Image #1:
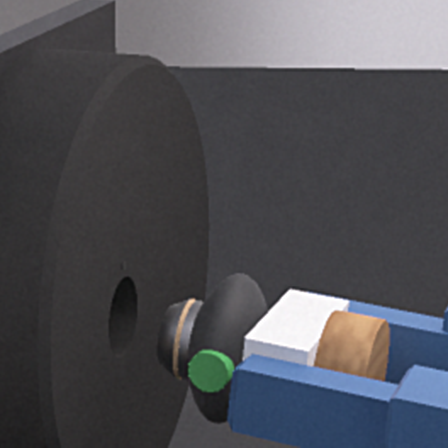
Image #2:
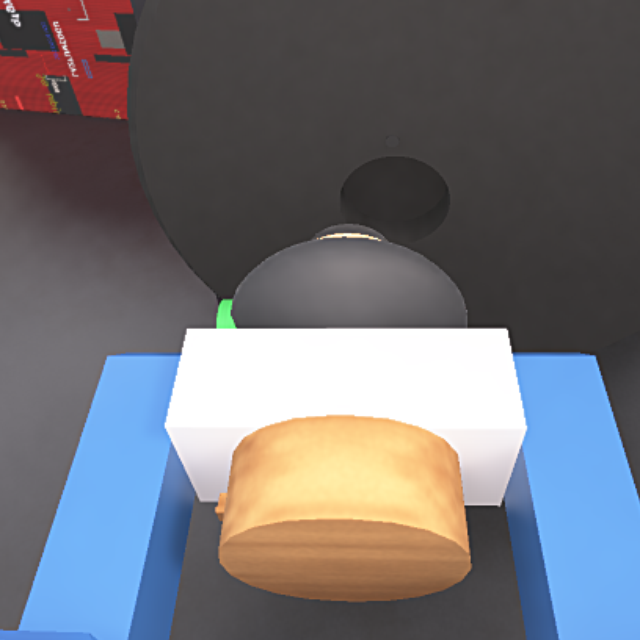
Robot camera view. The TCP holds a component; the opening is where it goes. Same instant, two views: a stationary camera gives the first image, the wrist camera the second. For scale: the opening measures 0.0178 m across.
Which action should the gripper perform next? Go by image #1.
Tilt the component's tail end 4° up in the image and 4° towards the camera, pivoting on its tip. Shift the component 2.6 mm up in the image and 6.2 mm away from the camera. Then guide it straight in.
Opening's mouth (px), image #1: (123,316)
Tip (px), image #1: (166,334)
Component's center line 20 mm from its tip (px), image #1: (259,354)
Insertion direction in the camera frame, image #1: [-0.87, -0.06, 0.48]
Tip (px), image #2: (348,254)
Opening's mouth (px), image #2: (394,202)
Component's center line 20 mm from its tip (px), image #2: (346,367)
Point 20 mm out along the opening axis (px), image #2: (393,289)
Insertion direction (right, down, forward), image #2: [0.09, -0.66, 0.75]
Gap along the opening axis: 12.2 mm
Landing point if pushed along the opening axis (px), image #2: (353,205)
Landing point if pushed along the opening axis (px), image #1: (112,327)
